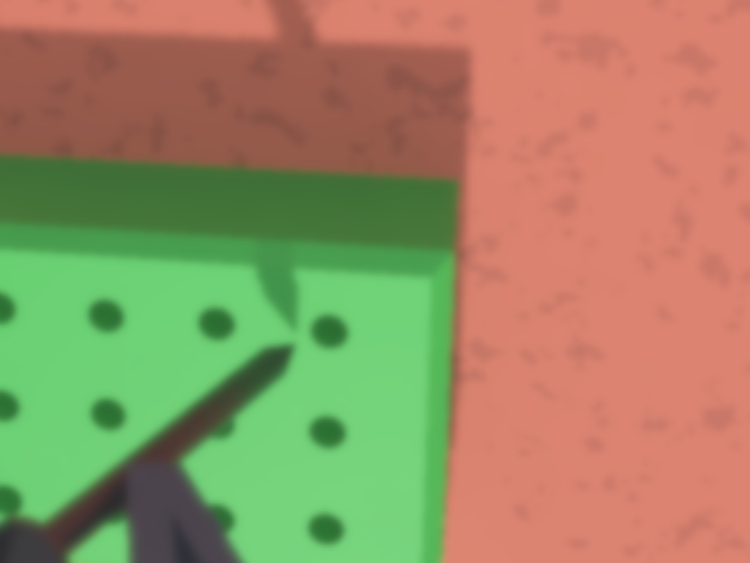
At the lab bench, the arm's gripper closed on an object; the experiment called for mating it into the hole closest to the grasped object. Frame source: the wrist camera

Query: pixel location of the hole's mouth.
[329, 331]
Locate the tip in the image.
[293, 345]
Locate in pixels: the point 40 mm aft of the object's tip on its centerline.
[63, 533]
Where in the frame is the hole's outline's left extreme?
[310, 327]
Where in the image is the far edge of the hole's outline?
[325, 348]
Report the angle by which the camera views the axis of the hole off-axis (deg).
27.3°
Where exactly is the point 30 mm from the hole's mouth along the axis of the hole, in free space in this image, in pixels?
[294, 517]
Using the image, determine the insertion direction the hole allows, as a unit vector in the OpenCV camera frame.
[0.21, -0.32, 0.92]
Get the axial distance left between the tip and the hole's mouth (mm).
1.1 mm
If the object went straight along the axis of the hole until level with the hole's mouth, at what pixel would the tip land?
[295, 339]
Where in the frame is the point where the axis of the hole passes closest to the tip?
[328, 337]
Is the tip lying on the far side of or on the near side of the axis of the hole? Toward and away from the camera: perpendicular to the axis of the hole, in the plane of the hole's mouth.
far side
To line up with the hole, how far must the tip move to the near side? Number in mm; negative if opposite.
1.4
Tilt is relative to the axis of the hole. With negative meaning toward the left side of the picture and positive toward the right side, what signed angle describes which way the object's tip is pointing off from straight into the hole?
+18.7°
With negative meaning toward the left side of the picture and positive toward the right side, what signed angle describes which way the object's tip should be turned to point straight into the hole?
-18.7°
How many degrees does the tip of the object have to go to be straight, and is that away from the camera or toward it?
2.3°, toward the camera
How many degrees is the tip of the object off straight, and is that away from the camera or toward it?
2.3°, away from the camera
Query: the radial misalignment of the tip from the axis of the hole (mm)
3.1 mm
